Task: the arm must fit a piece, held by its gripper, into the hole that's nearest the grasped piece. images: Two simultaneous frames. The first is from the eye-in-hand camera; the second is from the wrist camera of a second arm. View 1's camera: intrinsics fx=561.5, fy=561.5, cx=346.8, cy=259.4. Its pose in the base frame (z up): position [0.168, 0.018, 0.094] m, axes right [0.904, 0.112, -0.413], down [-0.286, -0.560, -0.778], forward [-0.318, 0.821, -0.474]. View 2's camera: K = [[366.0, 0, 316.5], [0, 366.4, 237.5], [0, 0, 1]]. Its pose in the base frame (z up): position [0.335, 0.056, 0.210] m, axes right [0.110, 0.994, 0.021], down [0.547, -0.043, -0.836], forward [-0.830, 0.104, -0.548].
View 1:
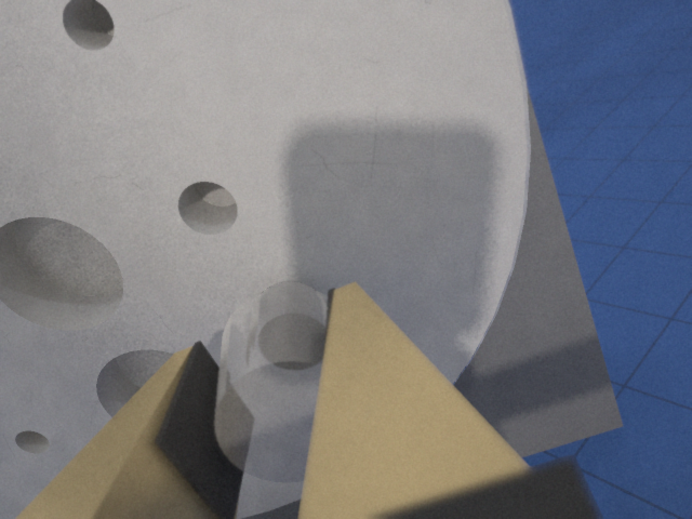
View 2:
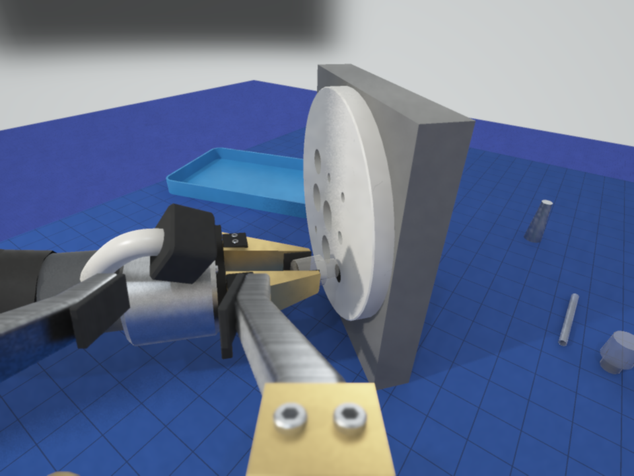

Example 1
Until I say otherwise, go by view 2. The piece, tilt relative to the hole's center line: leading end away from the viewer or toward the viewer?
Away

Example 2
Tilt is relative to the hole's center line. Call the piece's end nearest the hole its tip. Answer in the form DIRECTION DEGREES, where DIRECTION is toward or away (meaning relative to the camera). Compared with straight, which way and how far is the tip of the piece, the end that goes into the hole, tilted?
away 10

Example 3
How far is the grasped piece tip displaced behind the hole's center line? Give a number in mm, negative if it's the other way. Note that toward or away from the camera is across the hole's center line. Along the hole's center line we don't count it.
-9

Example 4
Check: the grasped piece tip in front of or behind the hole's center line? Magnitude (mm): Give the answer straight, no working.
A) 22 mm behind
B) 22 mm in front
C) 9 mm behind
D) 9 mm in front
D
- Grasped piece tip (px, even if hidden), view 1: [289, 314]
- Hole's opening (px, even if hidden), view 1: [294, 342]
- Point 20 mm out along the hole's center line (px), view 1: [288, 417]
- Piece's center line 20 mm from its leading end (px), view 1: [289, 374]
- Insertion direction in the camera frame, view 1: [-0.03, -0.51, 0.86]
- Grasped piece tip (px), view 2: [335, 267]
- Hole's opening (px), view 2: [337, 273]
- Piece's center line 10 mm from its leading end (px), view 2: [322, 269]
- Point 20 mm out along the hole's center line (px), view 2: [312, 277]
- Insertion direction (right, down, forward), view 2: [0.97, -0.12, 0.23]
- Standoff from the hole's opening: 4 mm
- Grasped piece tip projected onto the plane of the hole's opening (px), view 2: [340, 267]
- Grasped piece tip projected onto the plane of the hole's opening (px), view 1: [291, 302]

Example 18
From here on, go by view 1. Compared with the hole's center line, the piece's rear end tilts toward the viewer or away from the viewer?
Toward

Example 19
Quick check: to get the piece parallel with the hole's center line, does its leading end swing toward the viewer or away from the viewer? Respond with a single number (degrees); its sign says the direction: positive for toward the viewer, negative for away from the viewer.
9
